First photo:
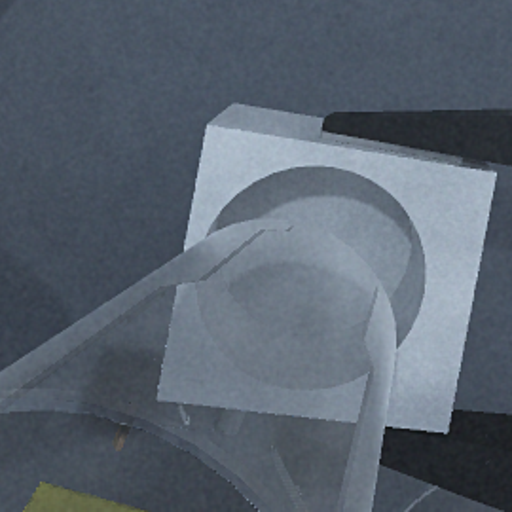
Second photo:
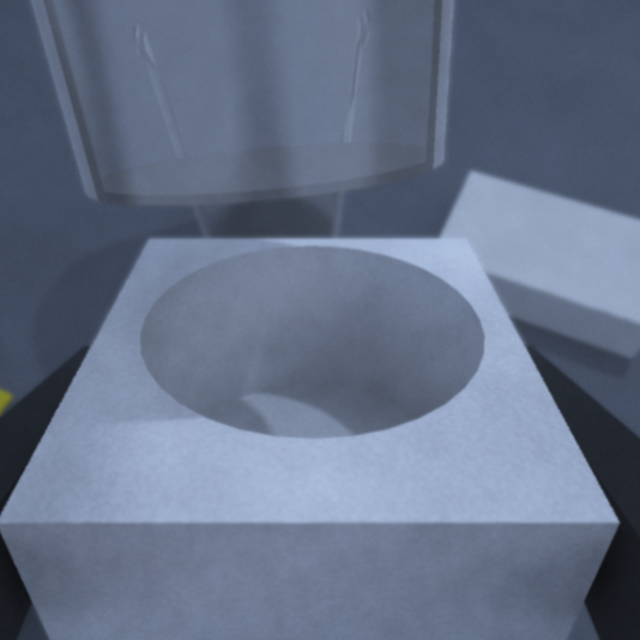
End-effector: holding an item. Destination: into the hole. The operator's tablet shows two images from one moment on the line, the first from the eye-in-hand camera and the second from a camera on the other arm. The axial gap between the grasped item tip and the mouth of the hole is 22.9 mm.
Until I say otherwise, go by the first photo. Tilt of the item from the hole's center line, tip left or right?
Right
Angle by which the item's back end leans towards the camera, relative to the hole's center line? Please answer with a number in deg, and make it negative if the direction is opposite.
-4
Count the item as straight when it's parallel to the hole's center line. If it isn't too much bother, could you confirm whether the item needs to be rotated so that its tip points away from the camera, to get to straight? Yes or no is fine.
Yes
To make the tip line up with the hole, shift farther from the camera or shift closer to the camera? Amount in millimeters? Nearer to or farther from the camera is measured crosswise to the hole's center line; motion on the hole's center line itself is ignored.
6.6 mm closer
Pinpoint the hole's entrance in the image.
(313, 278)
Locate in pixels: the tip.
(274, 338)
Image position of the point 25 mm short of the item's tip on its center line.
(238, 394)
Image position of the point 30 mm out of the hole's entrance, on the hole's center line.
(310, 321)
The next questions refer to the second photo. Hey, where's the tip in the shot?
(266, 169)
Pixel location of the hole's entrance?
(312, 318)
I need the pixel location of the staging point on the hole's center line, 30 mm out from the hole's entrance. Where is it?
(312, 134)
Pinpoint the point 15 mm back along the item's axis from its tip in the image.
(255, 62)
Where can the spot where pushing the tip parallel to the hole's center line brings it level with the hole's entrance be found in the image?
(271, 298)
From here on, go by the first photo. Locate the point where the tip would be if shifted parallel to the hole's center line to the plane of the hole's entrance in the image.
(280, 303)
